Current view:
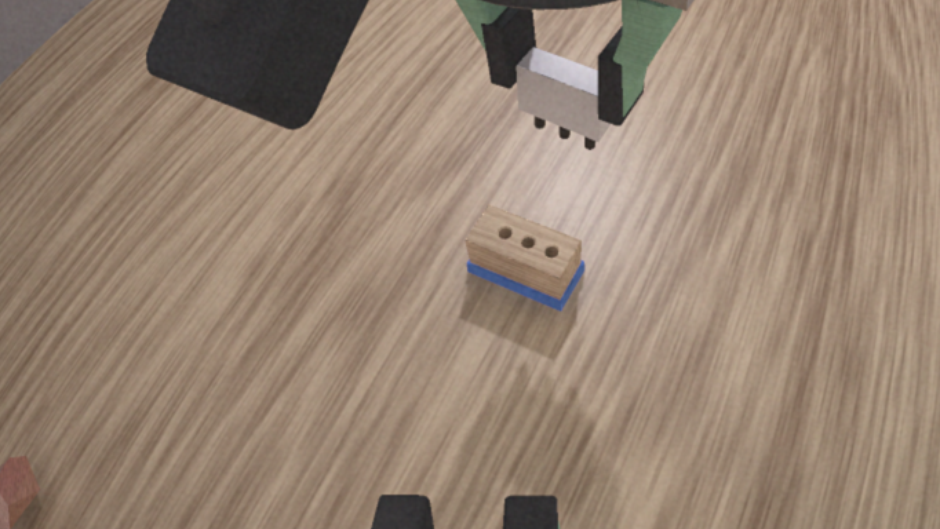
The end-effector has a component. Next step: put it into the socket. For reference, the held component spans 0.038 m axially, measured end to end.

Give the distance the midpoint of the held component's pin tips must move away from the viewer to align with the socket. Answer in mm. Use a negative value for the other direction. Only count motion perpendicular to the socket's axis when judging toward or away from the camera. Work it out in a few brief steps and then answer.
Leading end at (564, 135), socket at (528, 241)
Gap along the axis ≈ 45.3 mm
Pushed straight in, it lands at (565, 199)
Its miss has a component of 41.0 px away from the viewer
Scale that way ≈ 1.73 px/mm
Offset = 41.0 / 1.73 = 23.7 mm
Answer: -23.7

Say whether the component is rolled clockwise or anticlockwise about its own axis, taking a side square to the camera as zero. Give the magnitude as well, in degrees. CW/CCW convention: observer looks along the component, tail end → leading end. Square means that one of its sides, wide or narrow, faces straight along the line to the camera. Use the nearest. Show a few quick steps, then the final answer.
Across its leading end, its midline runs from (535, 123) to (594, 147)
Square to the camera, that would run from (531, 134) to (597, 136)
So it's rolled about 27° clockwise
Answer: clockwise, 27 deg
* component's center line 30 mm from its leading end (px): (566, 85)
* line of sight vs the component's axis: 42 deg
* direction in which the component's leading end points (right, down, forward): [0.02, 0.43, 0.90]
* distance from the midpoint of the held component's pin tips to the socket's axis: 30.1 mm
